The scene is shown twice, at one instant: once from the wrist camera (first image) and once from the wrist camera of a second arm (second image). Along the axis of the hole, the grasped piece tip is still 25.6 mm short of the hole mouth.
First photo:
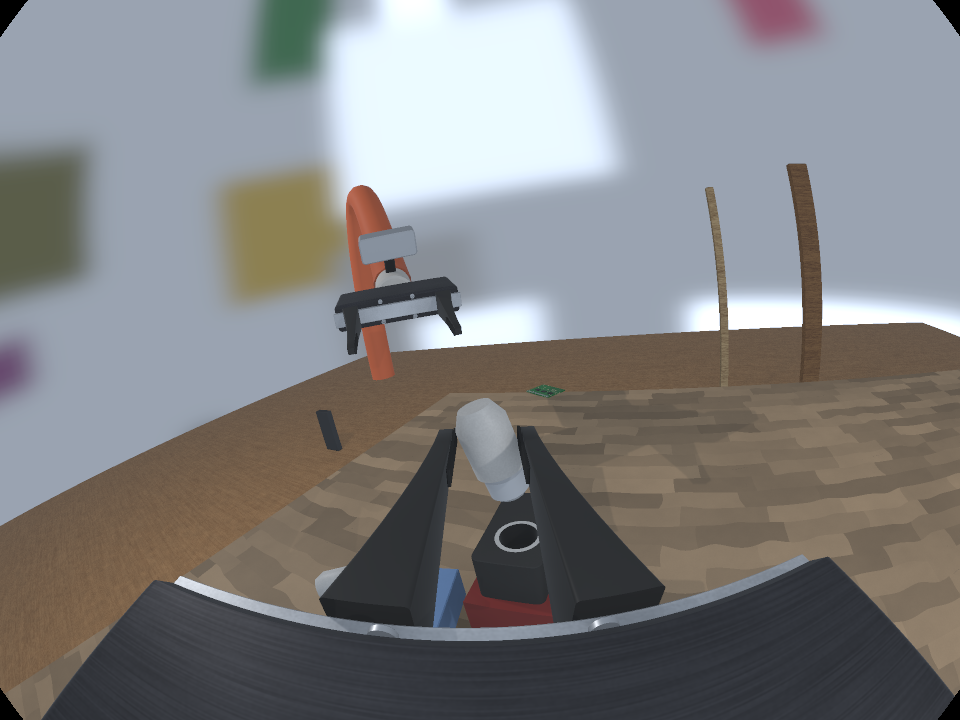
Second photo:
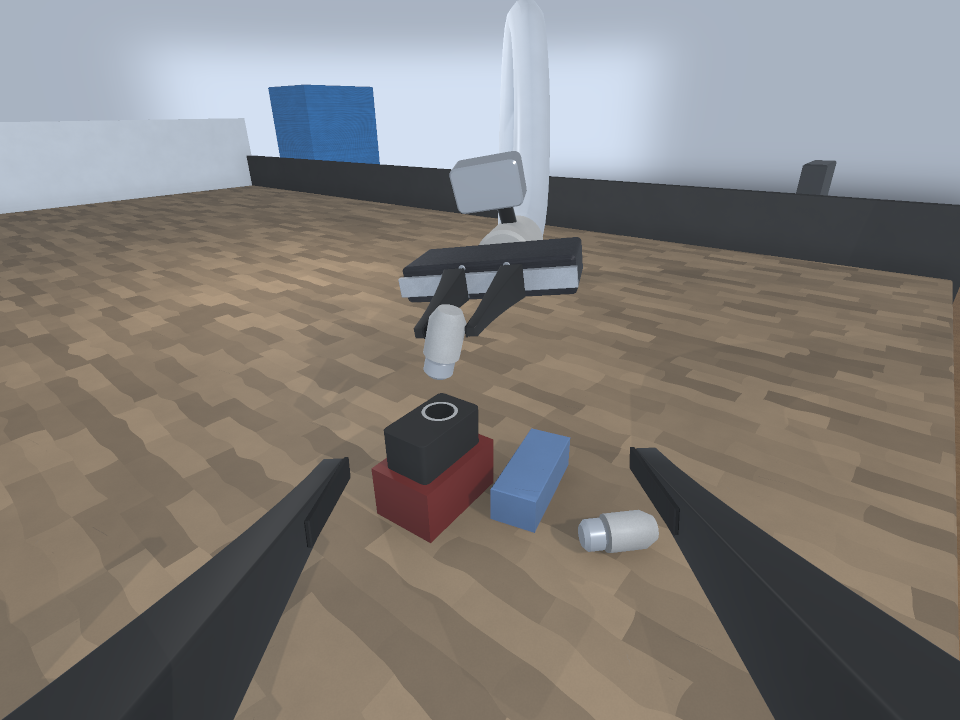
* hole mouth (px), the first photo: (518, 535)
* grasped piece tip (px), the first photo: (512, 492)
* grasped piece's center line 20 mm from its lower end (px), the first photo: (495, 455)
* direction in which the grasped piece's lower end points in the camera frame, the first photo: [0.38, 0.90, 0.21]
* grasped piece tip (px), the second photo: (437, 374)
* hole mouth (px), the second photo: (439, 411)
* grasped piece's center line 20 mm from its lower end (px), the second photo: (443, 345)
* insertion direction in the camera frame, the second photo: [0.01, 0.90, 0.43]
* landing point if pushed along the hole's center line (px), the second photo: (439, 411)
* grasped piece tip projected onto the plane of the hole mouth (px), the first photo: (518, 536)
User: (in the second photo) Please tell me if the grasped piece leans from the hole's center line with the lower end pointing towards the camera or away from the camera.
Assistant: away
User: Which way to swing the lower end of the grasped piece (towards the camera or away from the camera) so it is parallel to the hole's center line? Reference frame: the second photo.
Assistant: towards
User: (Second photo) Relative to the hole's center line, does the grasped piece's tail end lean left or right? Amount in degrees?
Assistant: 12° right
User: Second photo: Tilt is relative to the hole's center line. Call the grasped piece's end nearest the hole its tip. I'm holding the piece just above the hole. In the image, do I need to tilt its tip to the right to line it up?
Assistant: Yes
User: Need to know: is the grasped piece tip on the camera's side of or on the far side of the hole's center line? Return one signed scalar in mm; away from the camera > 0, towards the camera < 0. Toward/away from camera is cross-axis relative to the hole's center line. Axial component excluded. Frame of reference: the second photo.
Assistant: 0.2
